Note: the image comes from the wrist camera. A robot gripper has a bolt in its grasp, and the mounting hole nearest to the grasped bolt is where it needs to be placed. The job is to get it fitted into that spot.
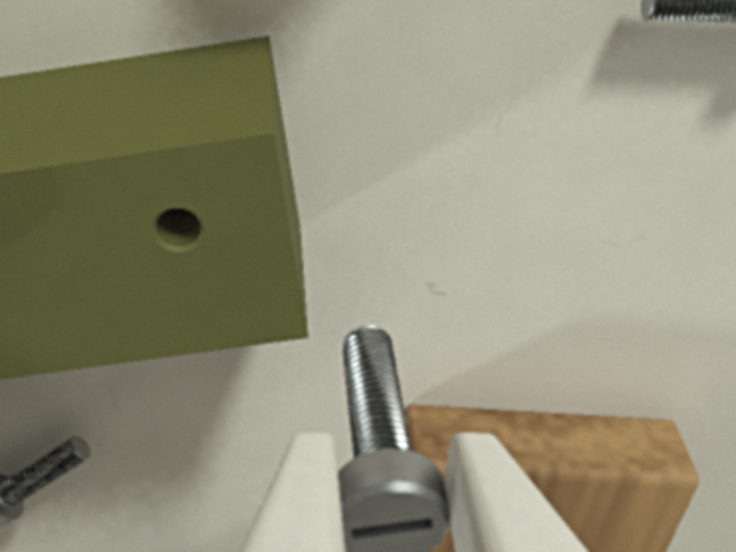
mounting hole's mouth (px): (178, 229)
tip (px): (367, 344)
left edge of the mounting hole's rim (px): (155, 230)
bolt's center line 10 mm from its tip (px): (379, 432)
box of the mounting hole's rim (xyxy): [156, 210, 200, 248]
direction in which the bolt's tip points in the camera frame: [-0.03, -0.66, 0.75]
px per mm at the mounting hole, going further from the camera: 8.4
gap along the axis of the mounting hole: 31.5 mm
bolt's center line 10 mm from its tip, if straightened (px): (379, 432)
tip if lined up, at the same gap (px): (161, 437)
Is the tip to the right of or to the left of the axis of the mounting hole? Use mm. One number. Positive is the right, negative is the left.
16.3
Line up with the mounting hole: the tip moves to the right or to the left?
left
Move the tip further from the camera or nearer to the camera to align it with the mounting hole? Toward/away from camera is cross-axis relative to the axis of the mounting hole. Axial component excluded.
further
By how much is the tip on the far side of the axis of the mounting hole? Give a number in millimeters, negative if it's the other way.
-9.1
